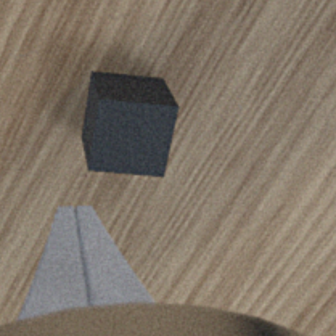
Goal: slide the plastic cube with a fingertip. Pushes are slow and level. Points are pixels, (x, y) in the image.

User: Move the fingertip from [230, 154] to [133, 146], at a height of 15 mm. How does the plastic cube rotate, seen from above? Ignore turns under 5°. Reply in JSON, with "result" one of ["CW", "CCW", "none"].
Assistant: {"result": "CW"}
